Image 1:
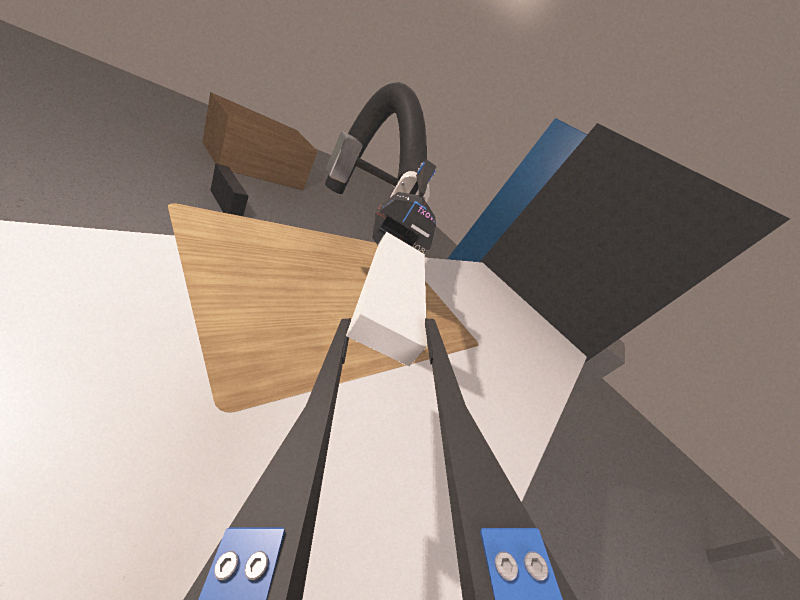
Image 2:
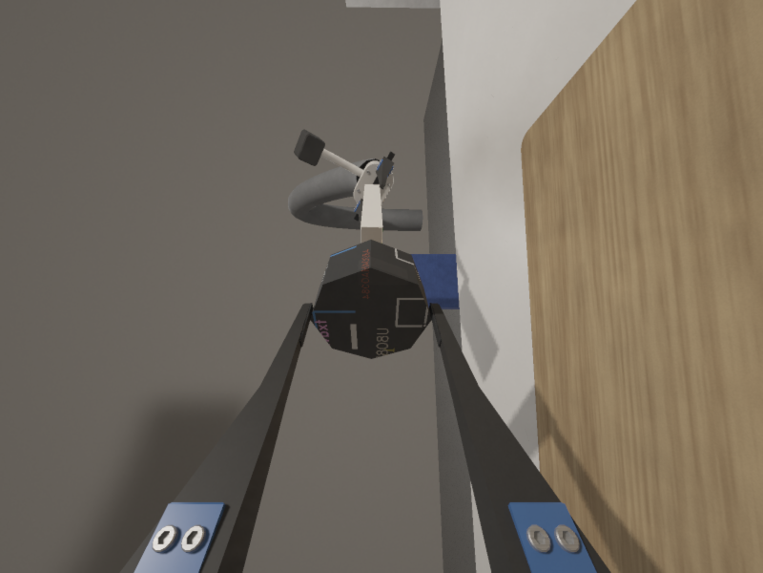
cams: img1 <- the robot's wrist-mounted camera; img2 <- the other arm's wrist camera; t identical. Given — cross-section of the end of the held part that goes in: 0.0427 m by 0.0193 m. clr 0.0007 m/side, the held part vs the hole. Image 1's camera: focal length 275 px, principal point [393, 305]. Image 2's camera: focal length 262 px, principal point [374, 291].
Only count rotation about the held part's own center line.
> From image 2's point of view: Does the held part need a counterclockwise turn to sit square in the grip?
No
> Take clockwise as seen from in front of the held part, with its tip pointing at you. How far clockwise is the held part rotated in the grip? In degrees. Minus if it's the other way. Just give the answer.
-30
